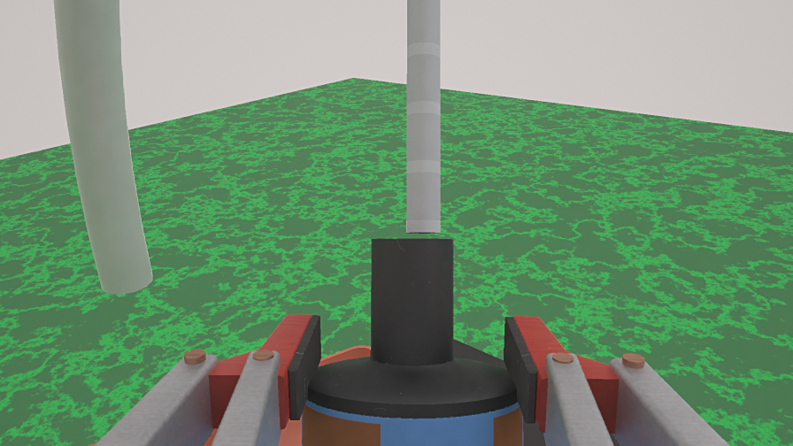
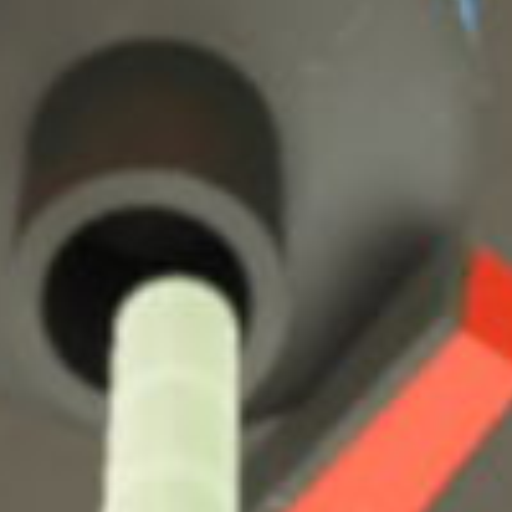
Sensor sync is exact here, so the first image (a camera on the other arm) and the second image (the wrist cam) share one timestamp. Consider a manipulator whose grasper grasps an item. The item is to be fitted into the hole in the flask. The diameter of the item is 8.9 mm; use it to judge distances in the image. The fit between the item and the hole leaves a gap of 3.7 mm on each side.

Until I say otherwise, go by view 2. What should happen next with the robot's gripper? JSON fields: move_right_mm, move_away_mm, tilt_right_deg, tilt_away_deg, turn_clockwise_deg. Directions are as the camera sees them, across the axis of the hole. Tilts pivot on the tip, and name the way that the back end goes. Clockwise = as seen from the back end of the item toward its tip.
{"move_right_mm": -2.4, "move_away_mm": -1.6, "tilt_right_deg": 0, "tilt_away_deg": 0, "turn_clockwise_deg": 0}
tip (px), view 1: [423, 232]
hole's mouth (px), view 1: [412, 239]
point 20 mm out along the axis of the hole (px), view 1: [412, 164]
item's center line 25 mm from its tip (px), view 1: [423, 138]
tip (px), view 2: [176, 334]
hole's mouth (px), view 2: [146, 304]
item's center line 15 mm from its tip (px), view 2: [173, 416]
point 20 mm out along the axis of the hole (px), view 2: [140, 414]
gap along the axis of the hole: 2 mm
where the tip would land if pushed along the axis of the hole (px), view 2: [176, 325]
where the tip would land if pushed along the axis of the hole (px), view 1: [423, 239]
